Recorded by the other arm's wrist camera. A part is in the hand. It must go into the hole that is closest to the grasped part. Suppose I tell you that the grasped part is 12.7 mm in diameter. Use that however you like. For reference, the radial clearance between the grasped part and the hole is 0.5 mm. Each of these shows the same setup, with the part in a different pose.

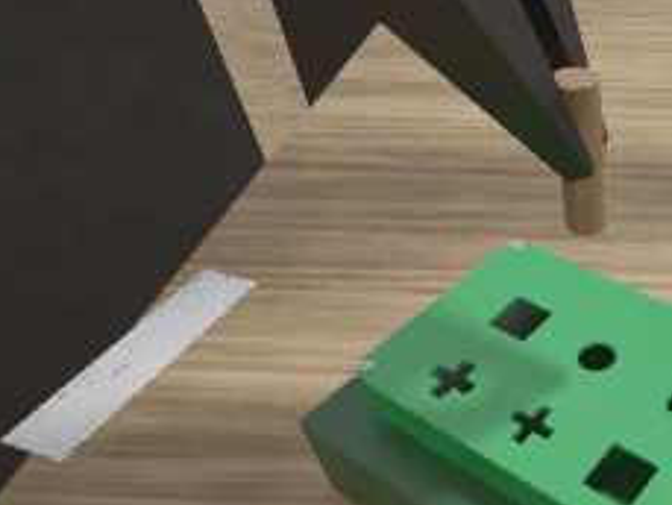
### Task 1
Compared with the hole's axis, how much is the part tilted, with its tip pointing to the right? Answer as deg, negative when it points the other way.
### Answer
0

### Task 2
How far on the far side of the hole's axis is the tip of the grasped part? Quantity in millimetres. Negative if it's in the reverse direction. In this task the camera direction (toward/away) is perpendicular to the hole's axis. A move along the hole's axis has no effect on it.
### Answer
-4.1

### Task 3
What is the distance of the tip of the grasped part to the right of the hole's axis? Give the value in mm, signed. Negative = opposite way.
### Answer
0.6

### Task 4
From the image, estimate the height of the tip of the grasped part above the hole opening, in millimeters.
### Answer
63.4 mm

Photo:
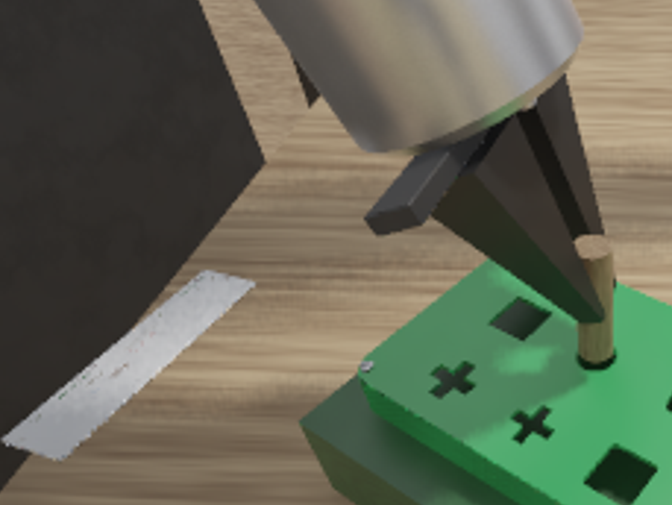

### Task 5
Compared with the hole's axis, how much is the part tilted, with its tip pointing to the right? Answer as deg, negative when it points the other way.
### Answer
-2

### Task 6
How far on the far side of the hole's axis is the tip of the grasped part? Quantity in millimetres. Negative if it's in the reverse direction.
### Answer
0.4

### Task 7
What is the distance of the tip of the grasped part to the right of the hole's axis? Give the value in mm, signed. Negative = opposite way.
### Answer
0.1

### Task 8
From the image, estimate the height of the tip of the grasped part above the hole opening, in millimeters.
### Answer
3.1 mm

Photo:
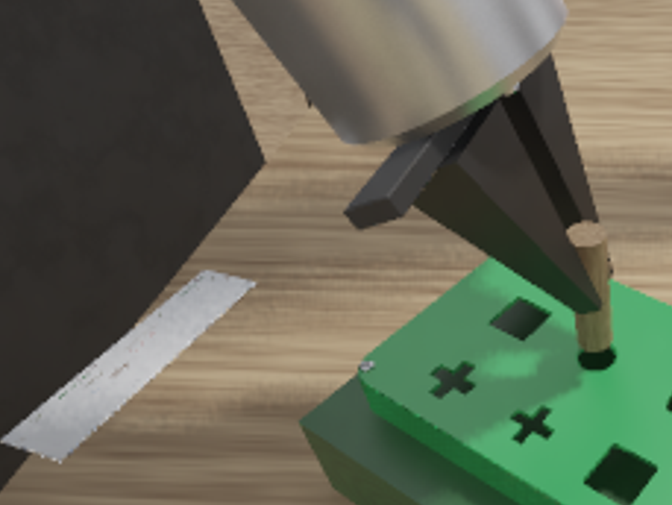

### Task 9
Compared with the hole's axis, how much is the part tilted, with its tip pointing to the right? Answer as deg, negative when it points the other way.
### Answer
0

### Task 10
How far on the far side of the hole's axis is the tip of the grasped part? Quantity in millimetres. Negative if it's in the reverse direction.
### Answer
0.0

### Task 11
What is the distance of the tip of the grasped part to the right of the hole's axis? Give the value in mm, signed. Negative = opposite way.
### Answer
0.0

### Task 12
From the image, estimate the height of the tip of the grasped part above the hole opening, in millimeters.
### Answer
8.9 mm
